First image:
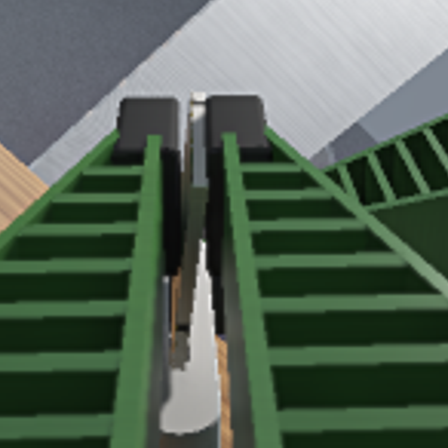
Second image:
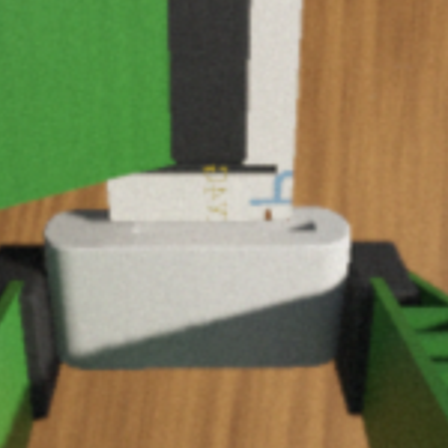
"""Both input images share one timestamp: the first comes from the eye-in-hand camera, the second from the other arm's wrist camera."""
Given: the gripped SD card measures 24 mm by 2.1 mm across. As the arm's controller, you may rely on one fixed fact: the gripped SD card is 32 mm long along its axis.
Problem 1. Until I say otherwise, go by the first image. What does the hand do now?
Swing the gripped SD card's back end 6° left, pivoting on its leading end. Roll it 2° counterclockwise, as seen from its back end. Move the gripped SD card 3.3 mm away from the camera. Then slide it straight in.
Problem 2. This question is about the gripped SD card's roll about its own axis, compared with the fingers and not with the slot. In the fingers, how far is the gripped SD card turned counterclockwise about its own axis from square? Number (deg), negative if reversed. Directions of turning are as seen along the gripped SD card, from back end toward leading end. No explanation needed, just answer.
0
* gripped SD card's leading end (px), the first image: (178, 308)
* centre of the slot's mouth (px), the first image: (177, 300)
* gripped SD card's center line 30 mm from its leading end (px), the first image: (197, 145)
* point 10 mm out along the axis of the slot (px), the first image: (176, 250)
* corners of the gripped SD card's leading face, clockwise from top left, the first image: (173, 255), (185, 255), (185, 371), (170, 370)
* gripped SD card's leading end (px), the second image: (200, 216)
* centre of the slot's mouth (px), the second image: (224, 225)
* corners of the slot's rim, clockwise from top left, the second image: (134, 221), (314, 219), (317, 230), (133, 232)
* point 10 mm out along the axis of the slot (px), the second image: (225, 160)
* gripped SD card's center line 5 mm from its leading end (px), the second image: (199, 186)
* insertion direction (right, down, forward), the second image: [0.00, 0.89, 0.46]
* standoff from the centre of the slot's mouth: 1.5 mm
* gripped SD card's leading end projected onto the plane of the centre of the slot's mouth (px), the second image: (200, 226)
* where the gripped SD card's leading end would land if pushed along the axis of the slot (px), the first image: (178, 315)
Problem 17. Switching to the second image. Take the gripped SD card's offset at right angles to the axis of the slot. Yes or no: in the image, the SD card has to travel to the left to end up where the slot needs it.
No
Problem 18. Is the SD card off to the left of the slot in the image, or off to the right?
It's off to the left.
